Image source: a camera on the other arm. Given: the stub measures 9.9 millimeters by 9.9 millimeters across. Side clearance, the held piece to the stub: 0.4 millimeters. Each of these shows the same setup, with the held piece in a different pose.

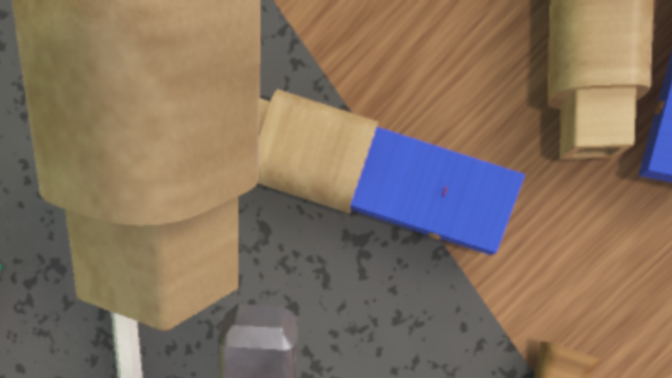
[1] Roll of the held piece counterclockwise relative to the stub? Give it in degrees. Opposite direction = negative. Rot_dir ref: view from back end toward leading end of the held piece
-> -30
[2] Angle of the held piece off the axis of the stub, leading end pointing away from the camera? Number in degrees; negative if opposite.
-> 0
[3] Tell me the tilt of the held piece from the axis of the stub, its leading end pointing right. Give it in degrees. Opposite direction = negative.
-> 0

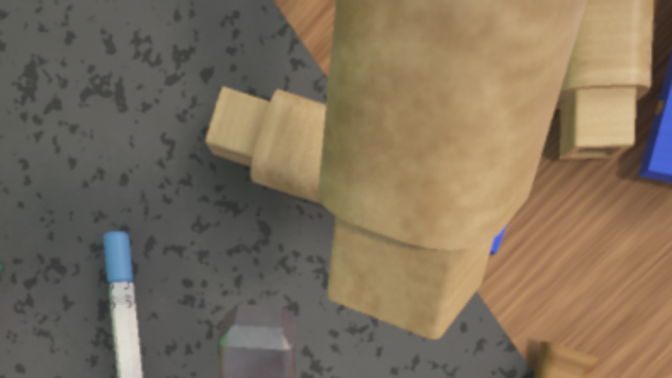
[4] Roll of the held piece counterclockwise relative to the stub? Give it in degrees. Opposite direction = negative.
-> -27
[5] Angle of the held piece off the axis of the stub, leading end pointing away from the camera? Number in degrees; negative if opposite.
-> +9
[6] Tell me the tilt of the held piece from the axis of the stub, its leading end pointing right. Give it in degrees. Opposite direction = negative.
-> -2

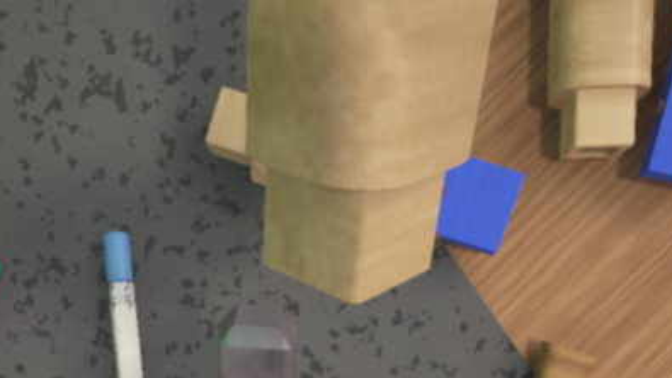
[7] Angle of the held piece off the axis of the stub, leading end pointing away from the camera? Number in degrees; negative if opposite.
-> 0
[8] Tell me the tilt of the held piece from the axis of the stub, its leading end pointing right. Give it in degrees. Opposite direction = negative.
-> -1

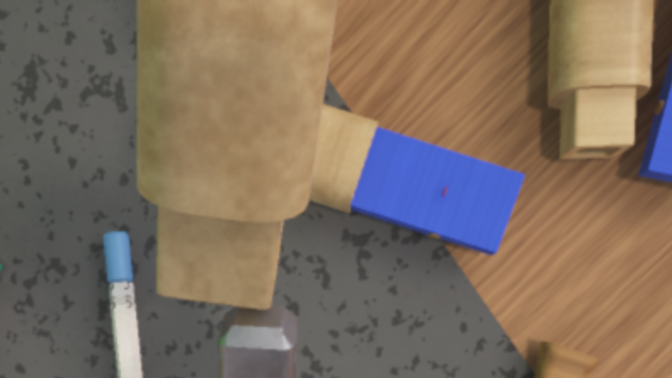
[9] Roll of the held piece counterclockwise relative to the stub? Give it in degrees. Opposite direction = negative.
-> 0
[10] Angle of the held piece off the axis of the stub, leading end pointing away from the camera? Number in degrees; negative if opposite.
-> +4
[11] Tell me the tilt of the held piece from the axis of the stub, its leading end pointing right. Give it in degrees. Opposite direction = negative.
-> -5

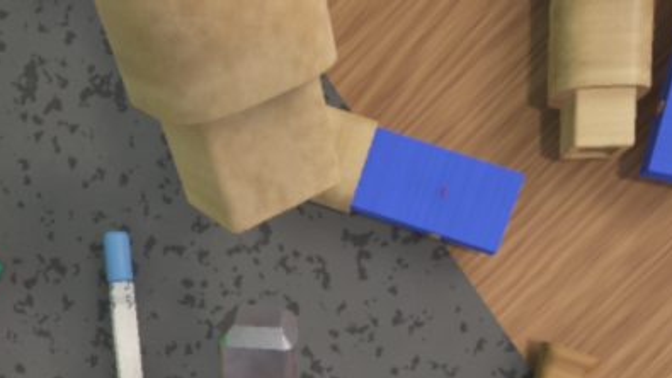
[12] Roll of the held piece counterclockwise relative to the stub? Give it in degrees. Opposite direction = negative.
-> +32
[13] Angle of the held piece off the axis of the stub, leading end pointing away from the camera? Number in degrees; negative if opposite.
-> +4
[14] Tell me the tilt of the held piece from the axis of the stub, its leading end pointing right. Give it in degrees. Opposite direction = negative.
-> +16

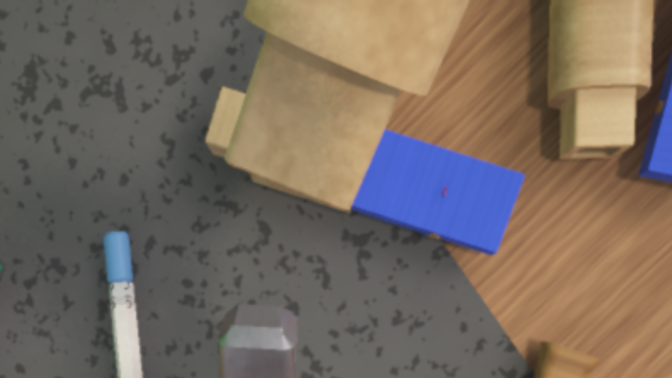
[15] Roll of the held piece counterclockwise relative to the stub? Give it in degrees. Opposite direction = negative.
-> 0
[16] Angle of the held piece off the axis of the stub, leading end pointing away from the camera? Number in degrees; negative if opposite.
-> -4
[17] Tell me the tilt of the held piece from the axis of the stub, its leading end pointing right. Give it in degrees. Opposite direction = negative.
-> -20

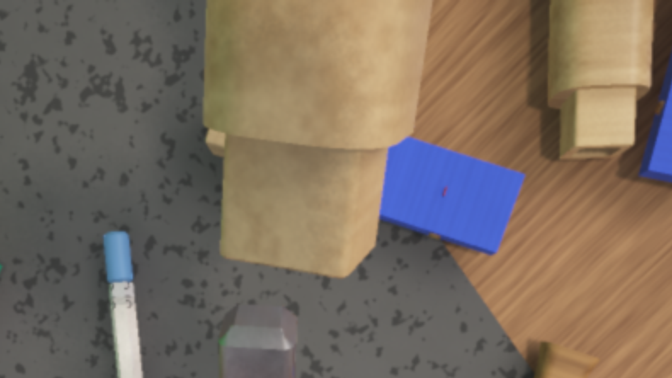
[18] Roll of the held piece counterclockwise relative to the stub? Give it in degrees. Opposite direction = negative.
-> -15
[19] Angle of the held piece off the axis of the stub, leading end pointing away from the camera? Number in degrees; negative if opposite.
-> -7
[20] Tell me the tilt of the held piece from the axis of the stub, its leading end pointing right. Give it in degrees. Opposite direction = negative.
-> -3

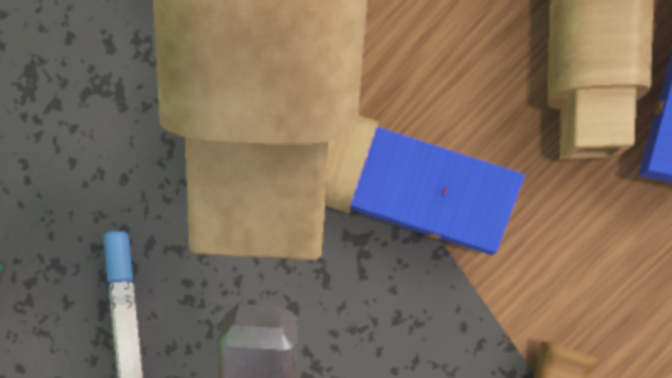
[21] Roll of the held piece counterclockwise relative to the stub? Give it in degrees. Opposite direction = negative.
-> 0
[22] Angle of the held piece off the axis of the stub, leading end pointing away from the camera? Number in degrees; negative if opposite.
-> 0
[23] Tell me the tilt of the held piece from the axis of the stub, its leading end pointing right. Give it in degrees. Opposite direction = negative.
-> 0
